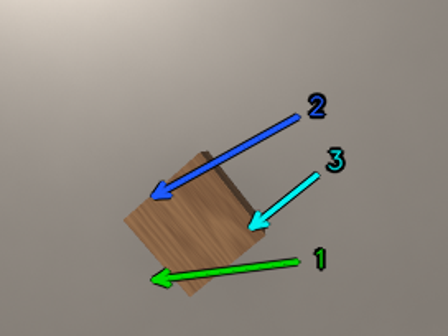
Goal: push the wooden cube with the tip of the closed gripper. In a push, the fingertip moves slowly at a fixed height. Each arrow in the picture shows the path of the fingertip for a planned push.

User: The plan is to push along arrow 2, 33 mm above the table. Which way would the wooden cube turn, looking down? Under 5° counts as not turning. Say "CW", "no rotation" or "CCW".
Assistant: CCW
